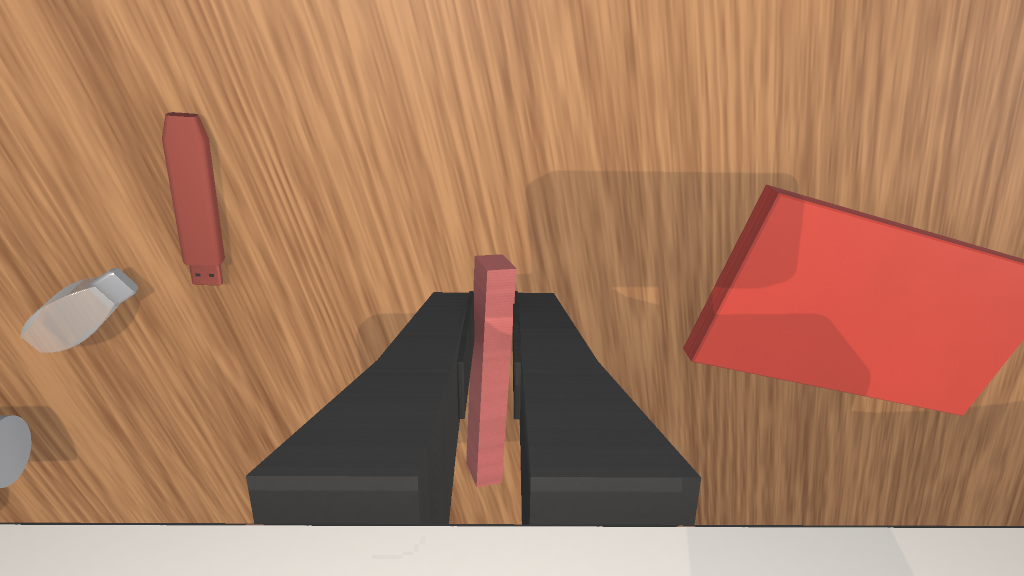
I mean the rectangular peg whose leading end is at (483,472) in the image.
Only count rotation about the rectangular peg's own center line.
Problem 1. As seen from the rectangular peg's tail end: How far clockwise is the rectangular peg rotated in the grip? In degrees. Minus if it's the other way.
-19
